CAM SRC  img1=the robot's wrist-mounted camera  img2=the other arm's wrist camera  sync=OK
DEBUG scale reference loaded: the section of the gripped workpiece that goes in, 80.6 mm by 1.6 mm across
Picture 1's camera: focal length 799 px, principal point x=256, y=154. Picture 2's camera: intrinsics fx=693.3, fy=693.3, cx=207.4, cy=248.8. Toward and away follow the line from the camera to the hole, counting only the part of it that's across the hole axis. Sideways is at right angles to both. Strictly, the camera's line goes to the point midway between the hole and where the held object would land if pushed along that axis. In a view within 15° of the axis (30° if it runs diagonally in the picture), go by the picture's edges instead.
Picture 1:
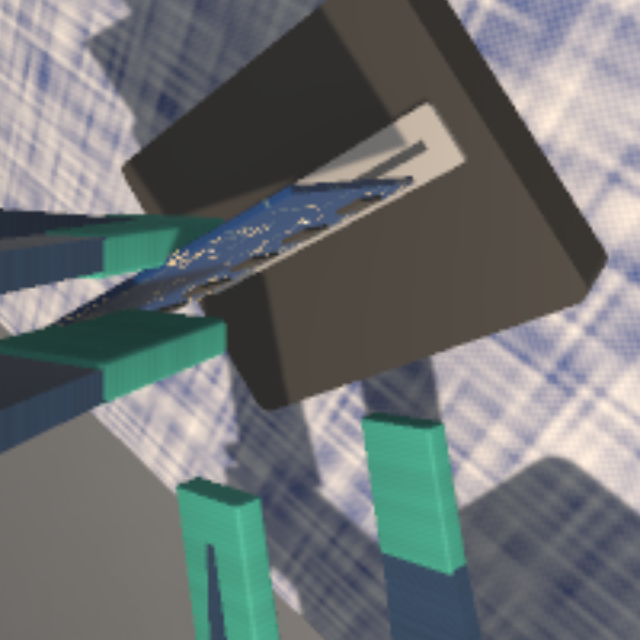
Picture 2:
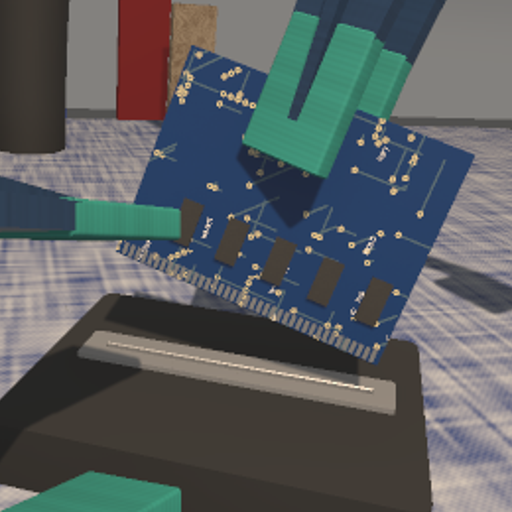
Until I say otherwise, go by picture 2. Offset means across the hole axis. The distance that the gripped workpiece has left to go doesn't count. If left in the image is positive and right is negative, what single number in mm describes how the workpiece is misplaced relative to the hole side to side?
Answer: -0.9 mm
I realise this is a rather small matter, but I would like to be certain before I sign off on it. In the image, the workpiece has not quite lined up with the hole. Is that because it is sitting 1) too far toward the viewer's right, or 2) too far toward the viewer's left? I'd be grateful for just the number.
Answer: 1
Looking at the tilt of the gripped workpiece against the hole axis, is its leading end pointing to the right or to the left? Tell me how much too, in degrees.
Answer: Left, 17°
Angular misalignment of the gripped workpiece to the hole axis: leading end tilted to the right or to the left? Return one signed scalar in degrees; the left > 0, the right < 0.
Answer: 17
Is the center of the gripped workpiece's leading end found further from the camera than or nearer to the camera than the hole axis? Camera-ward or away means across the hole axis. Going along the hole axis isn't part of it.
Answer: Nearer
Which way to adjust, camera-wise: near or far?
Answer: Far.
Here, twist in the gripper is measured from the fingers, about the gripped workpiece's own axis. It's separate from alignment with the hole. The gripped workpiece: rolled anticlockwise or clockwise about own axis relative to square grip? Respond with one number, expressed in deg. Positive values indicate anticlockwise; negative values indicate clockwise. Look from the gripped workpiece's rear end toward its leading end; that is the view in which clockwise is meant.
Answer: 28
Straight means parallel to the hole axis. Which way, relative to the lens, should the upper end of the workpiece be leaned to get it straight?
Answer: Toward the lens
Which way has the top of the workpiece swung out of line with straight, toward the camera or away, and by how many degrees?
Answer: Away from the camera, 9°
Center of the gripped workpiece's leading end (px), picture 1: x=271, y=256
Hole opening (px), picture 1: x=305, y=212
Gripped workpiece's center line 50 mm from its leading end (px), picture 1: x=147, y=286
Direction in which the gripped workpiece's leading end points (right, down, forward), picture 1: [0.48, 0.00, 0.88]
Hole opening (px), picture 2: x=234, y=366
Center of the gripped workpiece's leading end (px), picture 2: x=242, y=306
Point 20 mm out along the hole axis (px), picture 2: x=239, y=306
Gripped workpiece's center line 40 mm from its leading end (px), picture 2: x=297, y=175
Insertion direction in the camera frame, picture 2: [-0.07, 0.94, 0.34]
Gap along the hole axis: 22.0 mm
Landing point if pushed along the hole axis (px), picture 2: x=236, y=374
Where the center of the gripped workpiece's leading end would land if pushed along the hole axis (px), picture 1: x=318, y=224
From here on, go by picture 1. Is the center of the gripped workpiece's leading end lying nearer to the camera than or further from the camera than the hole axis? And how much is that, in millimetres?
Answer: Nearer, 1.4 mm
